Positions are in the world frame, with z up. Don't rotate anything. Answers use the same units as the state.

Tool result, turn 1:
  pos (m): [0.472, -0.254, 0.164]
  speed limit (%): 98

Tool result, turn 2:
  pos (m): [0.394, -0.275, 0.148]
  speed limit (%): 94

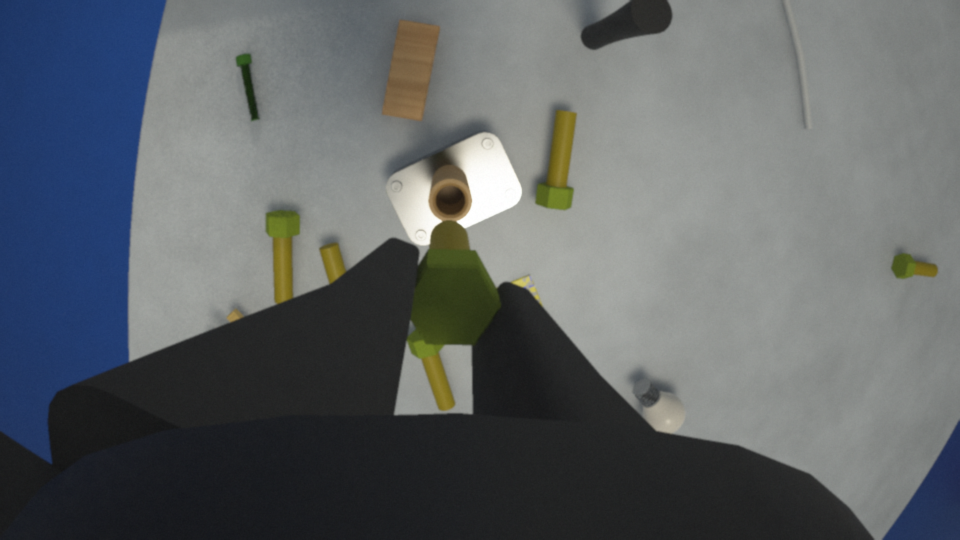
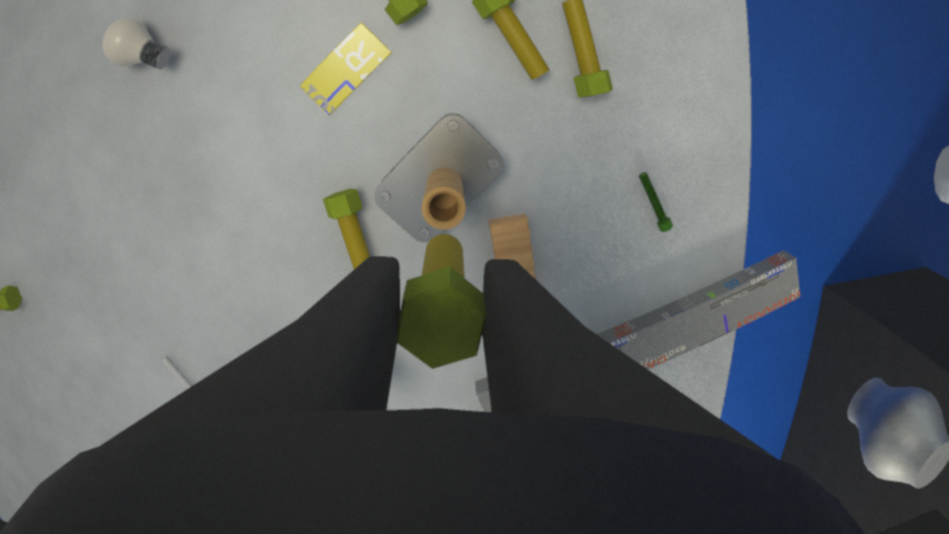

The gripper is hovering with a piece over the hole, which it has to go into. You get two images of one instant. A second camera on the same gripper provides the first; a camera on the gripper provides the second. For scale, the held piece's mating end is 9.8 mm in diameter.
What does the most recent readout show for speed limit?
94%
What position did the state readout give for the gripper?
[0.394, -0.275, 0.148]
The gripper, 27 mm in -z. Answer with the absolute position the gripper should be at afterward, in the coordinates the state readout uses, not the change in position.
[0.394, -0.275, 0.121]
